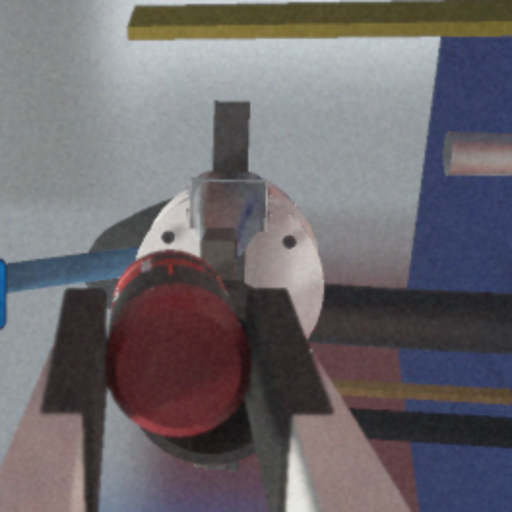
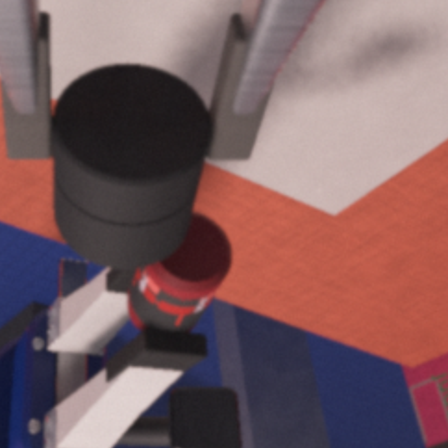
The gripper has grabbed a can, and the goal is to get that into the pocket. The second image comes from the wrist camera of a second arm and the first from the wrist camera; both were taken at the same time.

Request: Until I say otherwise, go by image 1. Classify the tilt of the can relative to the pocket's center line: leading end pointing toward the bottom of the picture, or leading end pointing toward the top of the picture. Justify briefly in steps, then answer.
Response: Leading end at (169, 303)
30 mm back along its center line: (174, 342)
If it were straight, that would be at (153, 333)
The difference has a component of 8.6 px toward the bottom of the picture
At about 5.69 px/mm, that's 8.6 / 5.69 = 1.5 mm
Its back end leans asin(1.5 / 30) = 3° that way, so its leading end points toward the top of the picture
Answer: Up
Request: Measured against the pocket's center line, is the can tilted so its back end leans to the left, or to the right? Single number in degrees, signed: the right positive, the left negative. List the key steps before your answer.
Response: Leading end at (169, 303)
30 mm back along its center line: (174, 342)
If it were straight, that would be at (153, 333)
The difference has a component of 21.2 px to the right
At about 5.76 px/mm, that's 21.2 / 5.76 = 3.7 mm
Its back end leans asin(3.7 / 30) = 7° that way, so its leading end points to the left
Answer: 7
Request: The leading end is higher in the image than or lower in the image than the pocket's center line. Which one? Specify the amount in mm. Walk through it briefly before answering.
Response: Leading end at (169, 303), pocket at (207, 382)
Gap along the axis ≈ 6.0 mm
Pushed straight in, it lands at (172, 298)
Its miss has a component of 83.6 px toward the top of the picture
Scale that way ≈ 4.6 px/mm
Offset = 83.6 / 4.6 = 18.2 mm
Answer: Higher, 18.2 mm
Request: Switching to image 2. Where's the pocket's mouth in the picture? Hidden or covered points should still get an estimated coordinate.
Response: (122, 208)
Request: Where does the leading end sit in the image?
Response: (190, 247)
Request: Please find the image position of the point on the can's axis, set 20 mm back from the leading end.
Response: (177, 275)
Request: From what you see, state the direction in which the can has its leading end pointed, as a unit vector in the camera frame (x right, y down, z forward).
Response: [0.09, -0.54, -0.84]
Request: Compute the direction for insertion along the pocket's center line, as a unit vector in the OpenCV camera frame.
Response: [0.04, -0.64, -0.77]
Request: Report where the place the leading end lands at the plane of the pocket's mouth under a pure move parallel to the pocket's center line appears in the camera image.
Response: (193, 234)
